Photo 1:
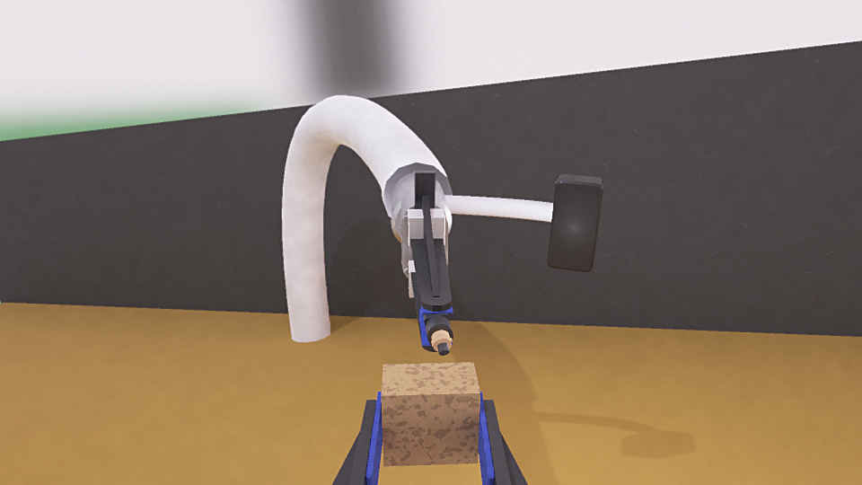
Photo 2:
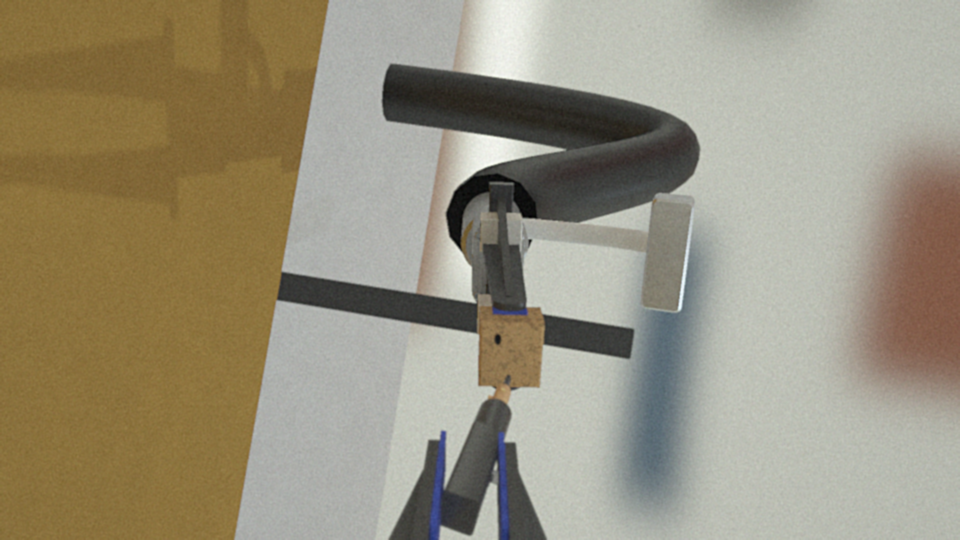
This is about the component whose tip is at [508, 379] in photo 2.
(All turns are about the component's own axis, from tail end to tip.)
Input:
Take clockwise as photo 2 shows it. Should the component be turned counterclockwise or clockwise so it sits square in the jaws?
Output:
Counterclockwise
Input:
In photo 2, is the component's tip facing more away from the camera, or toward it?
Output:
Away
